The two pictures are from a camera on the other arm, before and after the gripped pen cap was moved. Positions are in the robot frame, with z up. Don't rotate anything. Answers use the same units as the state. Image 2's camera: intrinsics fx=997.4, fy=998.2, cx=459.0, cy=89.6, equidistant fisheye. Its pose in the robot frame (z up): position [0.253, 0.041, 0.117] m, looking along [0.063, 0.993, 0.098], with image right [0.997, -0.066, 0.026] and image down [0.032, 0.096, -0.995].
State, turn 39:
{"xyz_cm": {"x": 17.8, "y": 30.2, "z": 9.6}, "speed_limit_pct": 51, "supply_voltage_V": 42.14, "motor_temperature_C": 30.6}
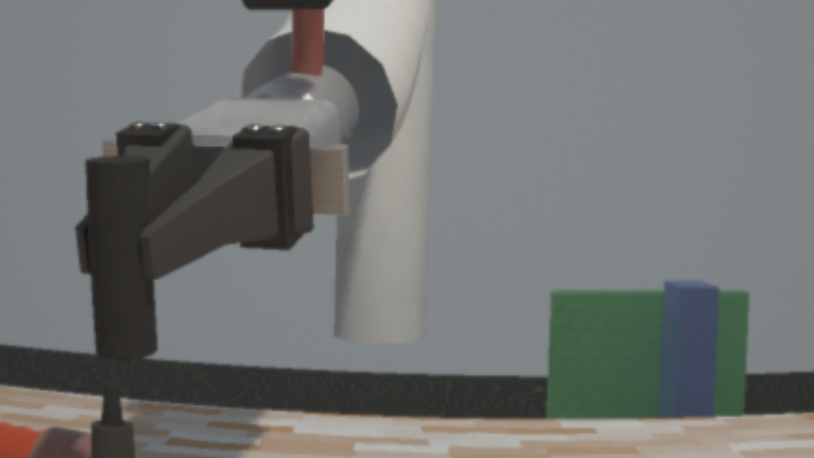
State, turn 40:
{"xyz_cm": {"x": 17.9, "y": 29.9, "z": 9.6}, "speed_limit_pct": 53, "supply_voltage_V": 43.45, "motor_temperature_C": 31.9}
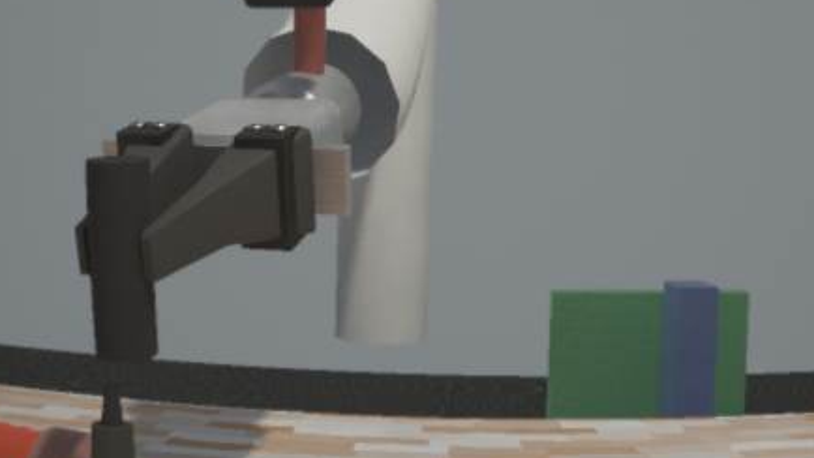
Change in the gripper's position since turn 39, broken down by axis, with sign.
{"x": 0.1, "y": -0.3, "z": 0.0}
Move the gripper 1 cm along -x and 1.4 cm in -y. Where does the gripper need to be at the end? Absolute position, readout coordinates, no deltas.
{"x": 16.9, "y": 28.5, "z": 9.6}
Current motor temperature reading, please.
31.9 C
